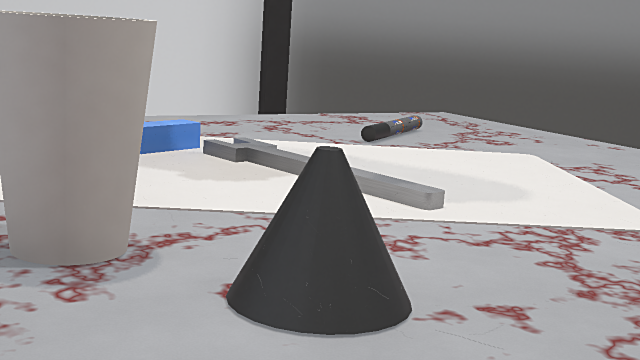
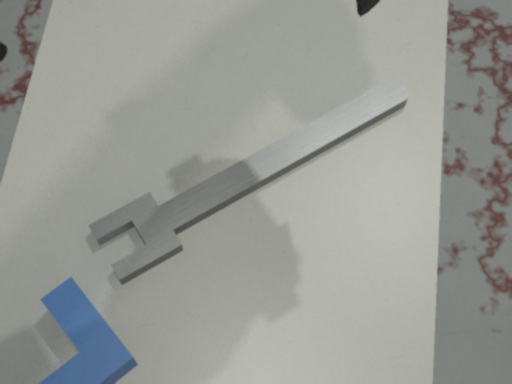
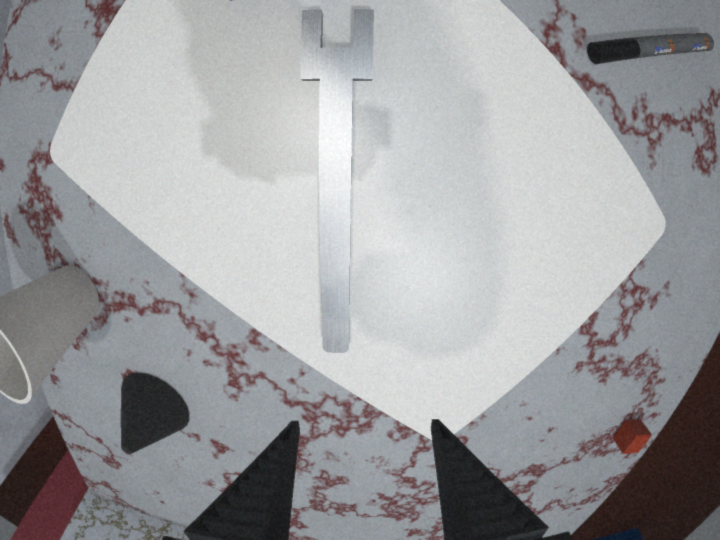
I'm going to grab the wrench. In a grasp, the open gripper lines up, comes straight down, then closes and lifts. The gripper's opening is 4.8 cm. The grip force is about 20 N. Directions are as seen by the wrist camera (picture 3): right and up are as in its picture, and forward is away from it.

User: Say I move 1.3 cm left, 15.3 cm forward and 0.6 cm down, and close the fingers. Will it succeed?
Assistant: No.

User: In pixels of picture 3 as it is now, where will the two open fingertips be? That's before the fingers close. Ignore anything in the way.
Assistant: (313, 351) and (376, 351)
